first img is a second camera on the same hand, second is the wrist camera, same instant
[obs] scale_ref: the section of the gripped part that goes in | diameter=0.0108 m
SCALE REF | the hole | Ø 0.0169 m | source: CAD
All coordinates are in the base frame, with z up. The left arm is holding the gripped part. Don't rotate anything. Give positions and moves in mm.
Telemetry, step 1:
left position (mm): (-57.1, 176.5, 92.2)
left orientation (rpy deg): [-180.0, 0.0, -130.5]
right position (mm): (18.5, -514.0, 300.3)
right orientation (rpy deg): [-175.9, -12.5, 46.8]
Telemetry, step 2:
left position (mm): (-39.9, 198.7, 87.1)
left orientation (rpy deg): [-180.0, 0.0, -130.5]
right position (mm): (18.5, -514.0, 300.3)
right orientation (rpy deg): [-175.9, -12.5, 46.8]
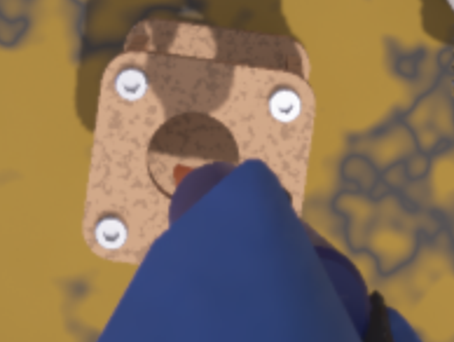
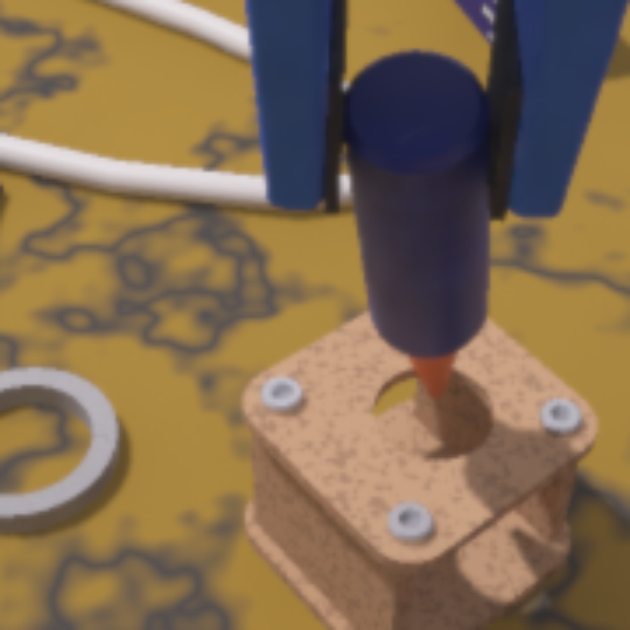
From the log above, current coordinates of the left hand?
(-39.9, 198.7, 87.1)
